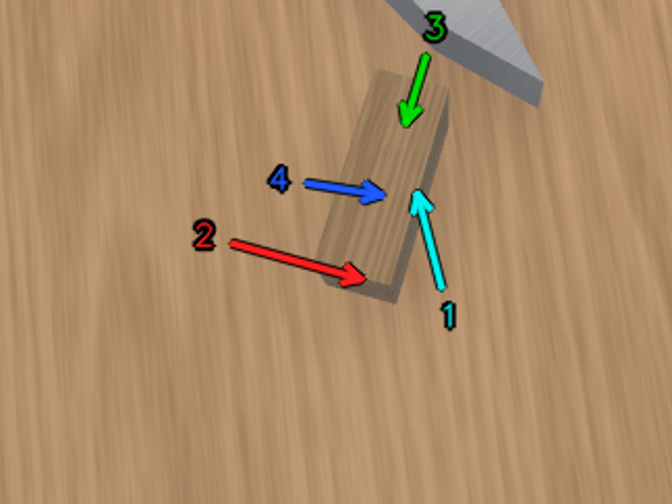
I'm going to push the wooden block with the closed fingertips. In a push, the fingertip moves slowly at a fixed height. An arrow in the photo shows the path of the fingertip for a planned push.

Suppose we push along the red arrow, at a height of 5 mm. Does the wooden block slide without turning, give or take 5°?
No
